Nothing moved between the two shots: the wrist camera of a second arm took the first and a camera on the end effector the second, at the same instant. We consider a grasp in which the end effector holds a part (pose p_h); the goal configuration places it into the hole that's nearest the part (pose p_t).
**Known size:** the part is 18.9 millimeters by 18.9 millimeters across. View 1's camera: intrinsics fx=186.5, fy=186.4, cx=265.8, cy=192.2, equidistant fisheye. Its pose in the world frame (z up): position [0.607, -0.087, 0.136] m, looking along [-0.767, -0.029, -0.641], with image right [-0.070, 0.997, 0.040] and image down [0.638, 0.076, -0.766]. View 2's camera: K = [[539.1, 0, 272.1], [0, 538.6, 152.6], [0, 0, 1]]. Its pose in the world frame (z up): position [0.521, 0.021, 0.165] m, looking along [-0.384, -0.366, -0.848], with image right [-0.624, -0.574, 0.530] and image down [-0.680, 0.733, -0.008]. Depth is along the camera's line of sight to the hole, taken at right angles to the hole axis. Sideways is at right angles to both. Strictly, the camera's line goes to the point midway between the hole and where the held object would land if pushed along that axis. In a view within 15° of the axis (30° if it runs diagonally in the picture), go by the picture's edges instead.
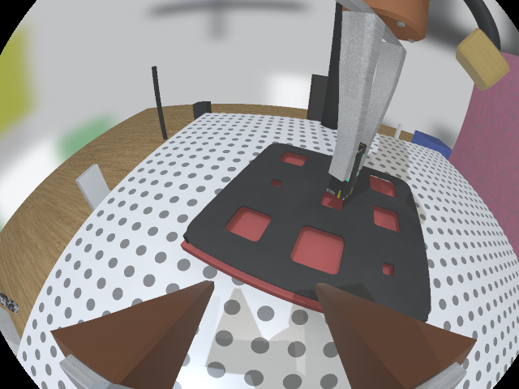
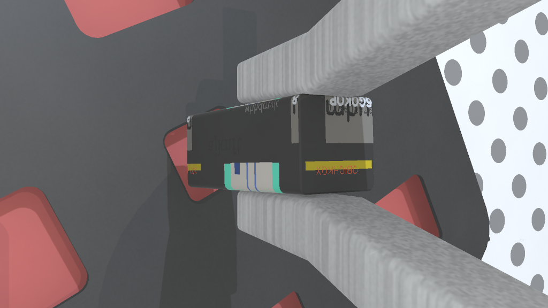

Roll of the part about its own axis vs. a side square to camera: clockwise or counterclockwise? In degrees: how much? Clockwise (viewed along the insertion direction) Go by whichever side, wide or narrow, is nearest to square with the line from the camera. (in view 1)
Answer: clockwise, 22 degrees
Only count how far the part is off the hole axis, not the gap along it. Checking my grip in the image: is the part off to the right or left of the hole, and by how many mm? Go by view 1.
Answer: Right, 4 mm
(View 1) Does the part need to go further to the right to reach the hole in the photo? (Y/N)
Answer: N
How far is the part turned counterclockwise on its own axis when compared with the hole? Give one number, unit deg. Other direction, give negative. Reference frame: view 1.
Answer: -26
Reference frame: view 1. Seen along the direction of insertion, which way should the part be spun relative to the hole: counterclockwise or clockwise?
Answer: It should be spun counterclockwise.
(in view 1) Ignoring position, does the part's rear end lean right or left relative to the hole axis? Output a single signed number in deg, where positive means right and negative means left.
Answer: -2
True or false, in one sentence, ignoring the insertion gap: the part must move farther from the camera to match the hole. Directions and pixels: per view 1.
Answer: True, it must move farther from the camera.
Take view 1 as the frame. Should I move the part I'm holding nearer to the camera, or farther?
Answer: I should move it farther.
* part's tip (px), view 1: (339, 191)
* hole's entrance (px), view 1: (332, 200)
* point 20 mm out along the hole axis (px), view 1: (338, 184)
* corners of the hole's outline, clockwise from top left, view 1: (324, 190), (344, 196), (341, 210), (320, 203)
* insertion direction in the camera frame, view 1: [-0.04, 0.77, 0.64]
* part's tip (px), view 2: (218, 151)
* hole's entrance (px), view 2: (210, 154)
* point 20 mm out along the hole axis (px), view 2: (242, 153)
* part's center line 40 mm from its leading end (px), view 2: (309, 145)
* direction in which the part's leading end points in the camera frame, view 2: [-0.55, 0.02, 0.83]
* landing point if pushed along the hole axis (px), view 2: (196, 151)
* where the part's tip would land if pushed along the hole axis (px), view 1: (335, 202)
